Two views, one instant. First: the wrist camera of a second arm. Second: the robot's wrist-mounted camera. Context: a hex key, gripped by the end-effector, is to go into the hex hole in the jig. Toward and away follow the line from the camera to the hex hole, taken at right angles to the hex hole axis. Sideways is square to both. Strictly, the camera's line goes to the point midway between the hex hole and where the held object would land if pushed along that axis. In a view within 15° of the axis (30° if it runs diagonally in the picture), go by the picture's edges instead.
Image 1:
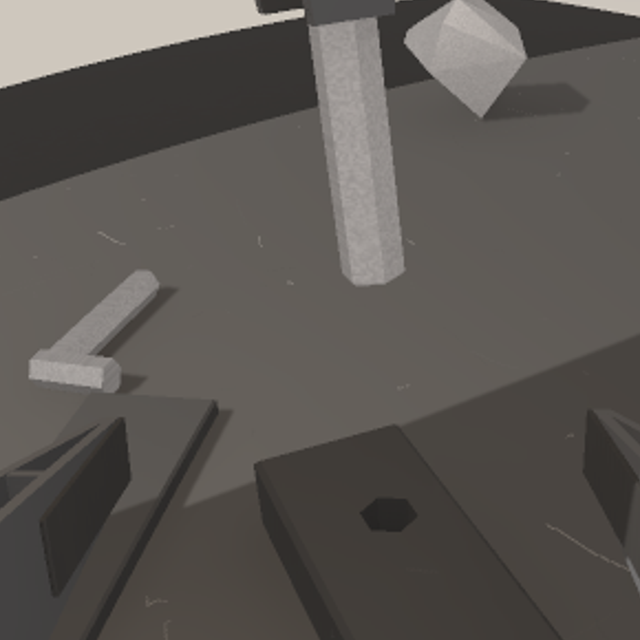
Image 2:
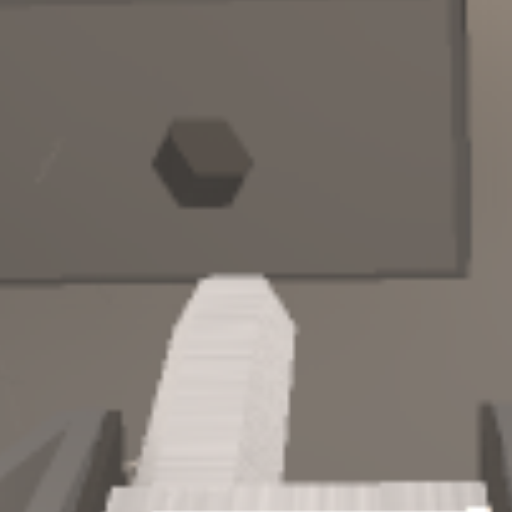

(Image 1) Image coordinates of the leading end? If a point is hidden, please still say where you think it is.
(373, 275)

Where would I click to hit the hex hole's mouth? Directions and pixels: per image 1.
(388, 514)

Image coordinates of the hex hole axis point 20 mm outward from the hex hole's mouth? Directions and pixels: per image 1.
(383, 407)

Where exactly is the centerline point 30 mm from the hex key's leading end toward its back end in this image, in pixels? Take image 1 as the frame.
(347, 64)

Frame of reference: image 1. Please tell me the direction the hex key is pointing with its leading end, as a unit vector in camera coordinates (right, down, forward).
[0.11, 0.85, 0.51]

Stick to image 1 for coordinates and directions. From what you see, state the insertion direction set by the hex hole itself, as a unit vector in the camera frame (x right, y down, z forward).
[0.04, 0.83, 0.56]

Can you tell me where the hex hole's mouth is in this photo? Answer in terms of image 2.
(202, 163)

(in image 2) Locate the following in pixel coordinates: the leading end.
(235, 325)

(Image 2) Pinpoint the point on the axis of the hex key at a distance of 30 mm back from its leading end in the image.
(210, 466)

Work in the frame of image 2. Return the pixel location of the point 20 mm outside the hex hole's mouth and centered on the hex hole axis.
(169, 229)

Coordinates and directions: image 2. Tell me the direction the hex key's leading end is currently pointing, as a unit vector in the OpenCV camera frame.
[0.00, -0.31, 0.95]

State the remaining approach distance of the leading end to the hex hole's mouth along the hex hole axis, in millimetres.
37.2 mm

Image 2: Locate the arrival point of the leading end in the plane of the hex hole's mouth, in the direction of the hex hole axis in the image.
(286, 187)

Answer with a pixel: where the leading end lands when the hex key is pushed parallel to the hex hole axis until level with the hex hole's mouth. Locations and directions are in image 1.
(384, 483)

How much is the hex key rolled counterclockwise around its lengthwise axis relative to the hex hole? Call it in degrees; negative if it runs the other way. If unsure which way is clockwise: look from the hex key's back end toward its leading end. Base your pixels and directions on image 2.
-1.2

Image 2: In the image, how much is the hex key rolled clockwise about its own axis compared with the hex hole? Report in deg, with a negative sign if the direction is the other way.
1.2

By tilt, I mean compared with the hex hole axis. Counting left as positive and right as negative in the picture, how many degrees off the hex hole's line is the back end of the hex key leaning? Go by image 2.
-2.7°

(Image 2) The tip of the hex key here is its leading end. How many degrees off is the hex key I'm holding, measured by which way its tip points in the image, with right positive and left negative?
-2.7°

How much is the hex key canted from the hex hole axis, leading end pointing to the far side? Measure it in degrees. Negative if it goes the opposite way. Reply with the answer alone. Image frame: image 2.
4.0

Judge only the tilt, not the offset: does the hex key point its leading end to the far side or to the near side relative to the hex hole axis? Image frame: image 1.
near side

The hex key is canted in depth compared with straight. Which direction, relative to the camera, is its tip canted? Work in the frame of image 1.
Toward the camera
